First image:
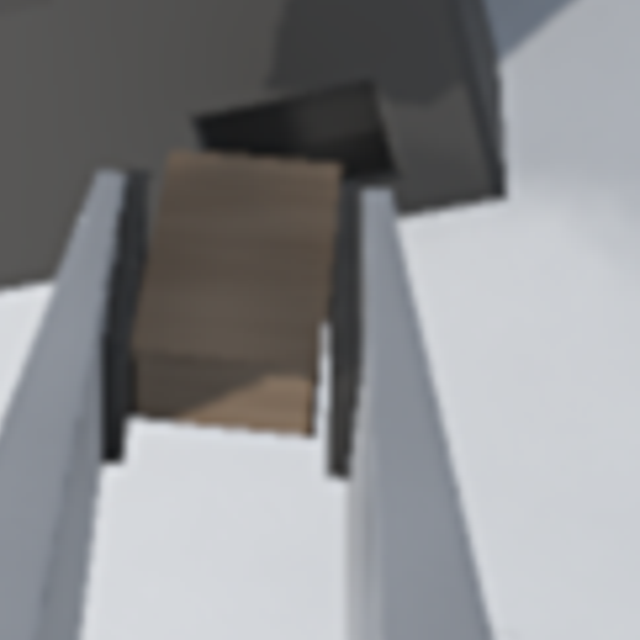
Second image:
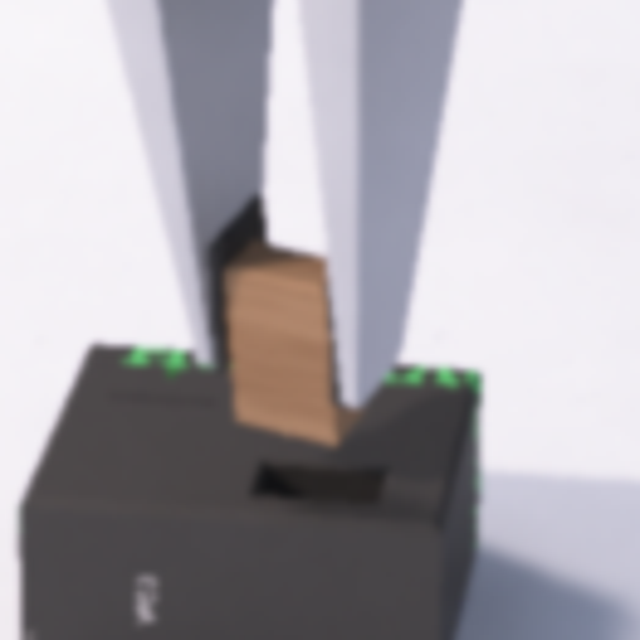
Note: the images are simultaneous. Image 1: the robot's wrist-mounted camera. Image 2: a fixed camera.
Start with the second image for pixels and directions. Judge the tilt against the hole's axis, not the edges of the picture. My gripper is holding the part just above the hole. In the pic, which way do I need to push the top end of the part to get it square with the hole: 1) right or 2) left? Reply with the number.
1
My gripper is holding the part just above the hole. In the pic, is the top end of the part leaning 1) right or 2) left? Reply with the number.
2
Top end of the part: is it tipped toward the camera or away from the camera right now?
toward
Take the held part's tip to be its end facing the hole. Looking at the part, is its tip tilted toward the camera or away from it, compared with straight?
away
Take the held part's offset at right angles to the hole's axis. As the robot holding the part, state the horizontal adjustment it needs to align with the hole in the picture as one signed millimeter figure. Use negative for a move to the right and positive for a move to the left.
-3 mm
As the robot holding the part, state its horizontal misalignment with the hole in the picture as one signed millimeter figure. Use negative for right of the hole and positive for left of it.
+3 mm
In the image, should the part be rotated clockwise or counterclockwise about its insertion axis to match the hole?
counterclockwise
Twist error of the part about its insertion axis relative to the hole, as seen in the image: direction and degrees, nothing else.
clockwise 19°
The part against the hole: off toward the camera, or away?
away
